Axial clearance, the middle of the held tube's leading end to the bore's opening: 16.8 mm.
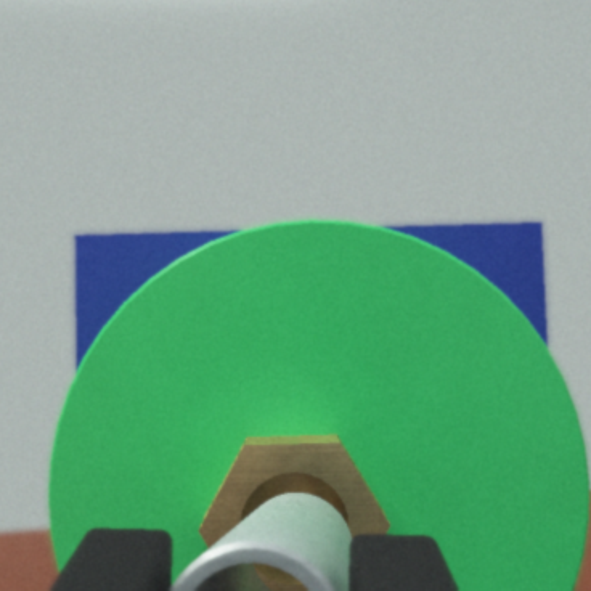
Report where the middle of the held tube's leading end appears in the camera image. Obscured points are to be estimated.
(296, 551)
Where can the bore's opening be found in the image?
(294, 528)
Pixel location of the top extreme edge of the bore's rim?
(294, 472)
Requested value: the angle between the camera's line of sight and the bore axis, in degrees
11
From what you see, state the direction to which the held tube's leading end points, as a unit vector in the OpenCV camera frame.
[0.06, 0.19, 0.98]
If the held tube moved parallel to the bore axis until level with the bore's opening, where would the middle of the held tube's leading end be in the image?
(296, 526)
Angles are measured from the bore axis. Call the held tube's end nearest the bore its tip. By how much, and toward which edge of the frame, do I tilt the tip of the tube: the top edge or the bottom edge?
6° toward the top edge
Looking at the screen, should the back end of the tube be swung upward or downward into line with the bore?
downward
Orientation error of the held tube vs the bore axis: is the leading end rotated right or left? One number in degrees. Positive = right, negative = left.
+3
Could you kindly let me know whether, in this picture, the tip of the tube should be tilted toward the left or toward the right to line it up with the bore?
The tip should be tilted toward the left.
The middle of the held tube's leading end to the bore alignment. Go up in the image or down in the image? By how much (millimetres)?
0.3 mm down
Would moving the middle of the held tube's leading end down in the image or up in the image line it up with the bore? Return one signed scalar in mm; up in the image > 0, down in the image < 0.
-0.3
